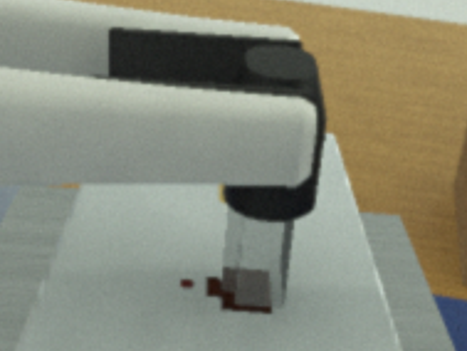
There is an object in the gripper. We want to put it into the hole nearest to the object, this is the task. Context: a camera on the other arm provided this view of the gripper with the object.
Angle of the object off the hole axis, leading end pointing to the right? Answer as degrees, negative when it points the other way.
1.2
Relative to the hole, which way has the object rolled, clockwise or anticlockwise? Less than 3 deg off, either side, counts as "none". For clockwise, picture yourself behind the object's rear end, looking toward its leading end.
none
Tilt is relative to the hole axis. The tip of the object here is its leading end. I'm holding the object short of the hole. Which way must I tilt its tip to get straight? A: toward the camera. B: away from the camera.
A
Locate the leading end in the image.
(259, 284)
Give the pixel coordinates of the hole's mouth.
(246, 289)
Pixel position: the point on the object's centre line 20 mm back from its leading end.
(271, 158)
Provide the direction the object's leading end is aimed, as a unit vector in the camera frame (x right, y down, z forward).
[-0.07, 0.86, 0.51]
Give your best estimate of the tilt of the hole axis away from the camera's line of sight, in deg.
59.4 deg
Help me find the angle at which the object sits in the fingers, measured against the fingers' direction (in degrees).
90.0 deg
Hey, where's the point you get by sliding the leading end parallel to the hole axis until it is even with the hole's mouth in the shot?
(258, 290)
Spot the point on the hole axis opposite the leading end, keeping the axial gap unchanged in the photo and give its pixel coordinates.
(246, 282)
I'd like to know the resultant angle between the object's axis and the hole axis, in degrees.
3.6 deg
